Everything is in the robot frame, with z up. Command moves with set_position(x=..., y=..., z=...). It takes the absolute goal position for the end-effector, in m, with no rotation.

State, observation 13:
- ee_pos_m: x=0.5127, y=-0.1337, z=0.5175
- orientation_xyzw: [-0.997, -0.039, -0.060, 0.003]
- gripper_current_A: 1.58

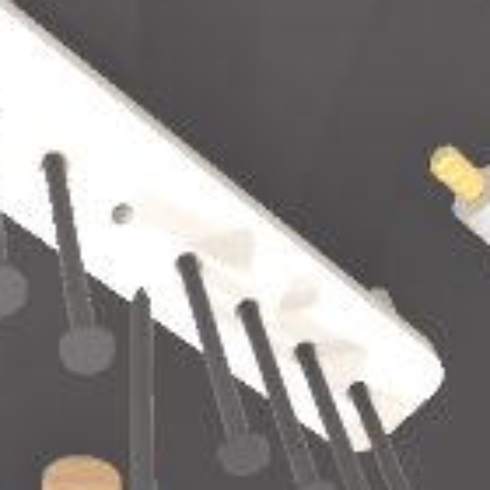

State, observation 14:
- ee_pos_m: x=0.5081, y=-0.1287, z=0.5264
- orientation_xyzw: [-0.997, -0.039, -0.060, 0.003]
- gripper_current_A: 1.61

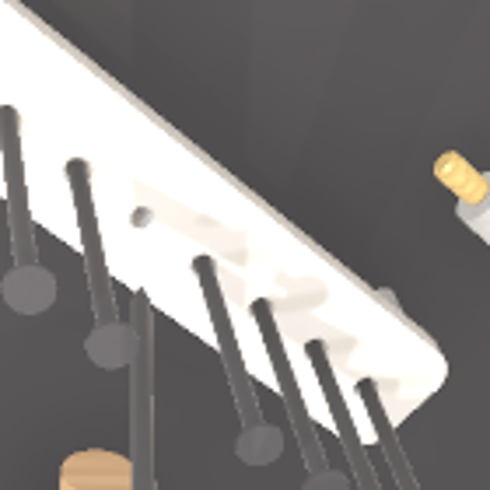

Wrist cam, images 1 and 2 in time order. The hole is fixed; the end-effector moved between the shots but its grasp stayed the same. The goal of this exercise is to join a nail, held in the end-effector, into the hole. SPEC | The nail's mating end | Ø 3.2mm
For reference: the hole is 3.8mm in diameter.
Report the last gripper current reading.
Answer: 1.61 A

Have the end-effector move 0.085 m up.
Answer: set_position(x=0.5081, y=-0.1287, z=0.6114)

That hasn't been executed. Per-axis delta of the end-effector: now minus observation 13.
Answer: x=-0.0046, y=0.0050, z=0.0089

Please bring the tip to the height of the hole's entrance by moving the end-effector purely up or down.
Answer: set_position(x=0.5081, y=-0.1287, z=0.5096)
